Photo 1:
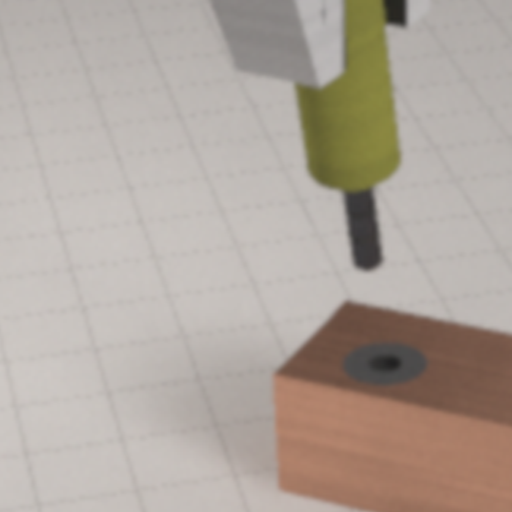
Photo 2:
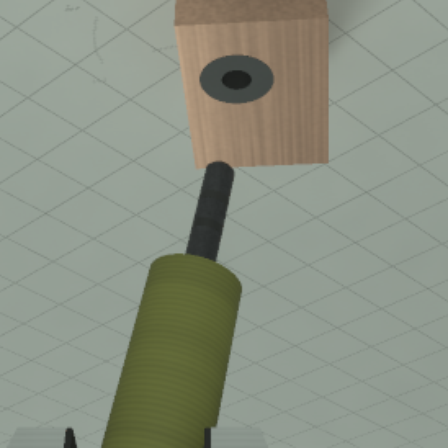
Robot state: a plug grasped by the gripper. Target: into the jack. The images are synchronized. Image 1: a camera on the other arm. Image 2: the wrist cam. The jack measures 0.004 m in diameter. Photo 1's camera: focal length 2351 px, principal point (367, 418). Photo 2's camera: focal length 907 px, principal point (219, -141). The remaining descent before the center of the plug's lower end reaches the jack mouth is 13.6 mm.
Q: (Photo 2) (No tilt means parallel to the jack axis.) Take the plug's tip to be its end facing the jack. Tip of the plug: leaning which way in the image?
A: Right
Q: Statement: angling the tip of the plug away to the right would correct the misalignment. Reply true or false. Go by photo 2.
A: false
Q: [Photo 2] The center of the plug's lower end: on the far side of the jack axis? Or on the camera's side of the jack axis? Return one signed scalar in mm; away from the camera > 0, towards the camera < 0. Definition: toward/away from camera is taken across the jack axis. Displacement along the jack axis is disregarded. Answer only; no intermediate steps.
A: -0.6
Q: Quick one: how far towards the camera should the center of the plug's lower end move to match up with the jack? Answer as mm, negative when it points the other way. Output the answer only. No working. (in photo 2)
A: -0.6
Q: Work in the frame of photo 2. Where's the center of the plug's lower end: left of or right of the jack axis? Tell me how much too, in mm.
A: left, 2.0 mm
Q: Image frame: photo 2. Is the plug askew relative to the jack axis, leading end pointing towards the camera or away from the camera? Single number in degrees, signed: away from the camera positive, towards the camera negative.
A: -1
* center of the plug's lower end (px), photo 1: (368, 264)
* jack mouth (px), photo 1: (385, 363)
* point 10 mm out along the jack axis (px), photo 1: (382, 286)
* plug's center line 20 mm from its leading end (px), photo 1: (347, 116)
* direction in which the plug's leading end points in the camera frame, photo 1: [0.11, 0.74, 0.66]
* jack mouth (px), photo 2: (236, 79)
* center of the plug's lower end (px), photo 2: (221, 167)
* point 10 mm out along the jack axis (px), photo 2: (237, 144)
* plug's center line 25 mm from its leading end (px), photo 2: (170, 387)
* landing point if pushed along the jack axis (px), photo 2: (221, 76)
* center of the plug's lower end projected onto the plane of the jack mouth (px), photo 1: (371, 370)
